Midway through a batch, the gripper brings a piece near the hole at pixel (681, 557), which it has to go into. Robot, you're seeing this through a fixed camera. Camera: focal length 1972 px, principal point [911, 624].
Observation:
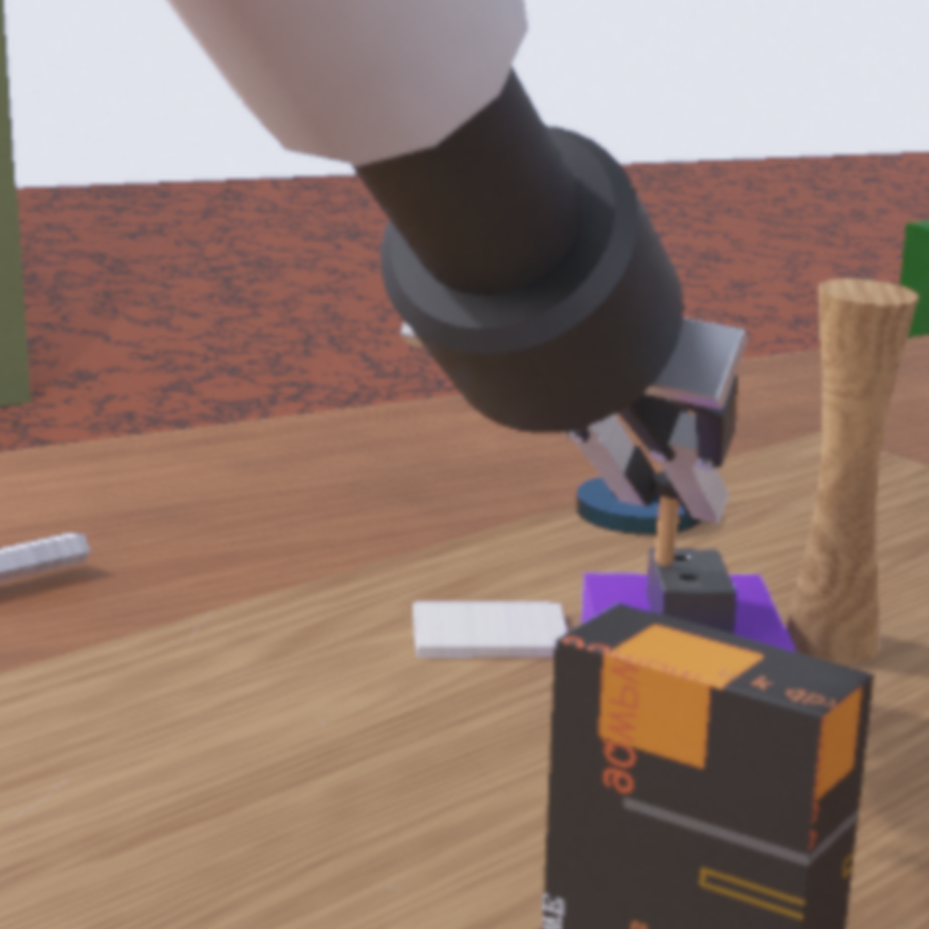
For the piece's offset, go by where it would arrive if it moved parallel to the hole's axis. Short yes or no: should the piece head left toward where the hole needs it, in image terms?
No

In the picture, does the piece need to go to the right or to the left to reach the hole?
It needs to go to the right.

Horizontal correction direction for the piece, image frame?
right

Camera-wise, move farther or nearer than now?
Farther

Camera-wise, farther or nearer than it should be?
Nearer

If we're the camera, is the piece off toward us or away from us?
toward us
